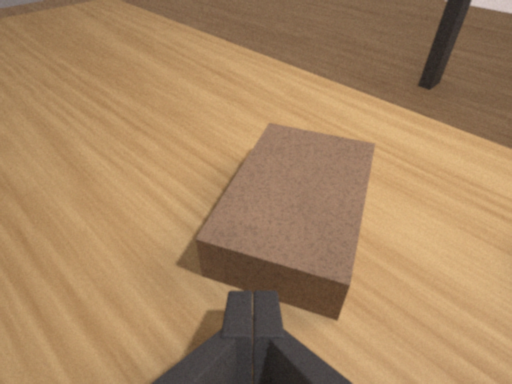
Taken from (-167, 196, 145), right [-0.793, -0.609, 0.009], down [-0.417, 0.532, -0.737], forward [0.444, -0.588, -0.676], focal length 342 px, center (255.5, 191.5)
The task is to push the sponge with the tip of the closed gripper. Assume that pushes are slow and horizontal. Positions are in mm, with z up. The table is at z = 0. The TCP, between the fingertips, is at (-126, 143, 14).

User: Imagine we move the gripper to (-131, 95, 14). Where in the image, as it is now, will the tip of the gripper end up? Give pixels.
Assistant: (322, 250)

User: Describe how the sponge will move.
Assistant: It slides, and turns counterclockwise by about 20° (seen from above).

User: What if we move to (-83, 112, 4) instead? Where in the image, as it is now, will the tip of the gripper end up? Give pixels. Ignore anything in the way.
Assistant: (223, 237)
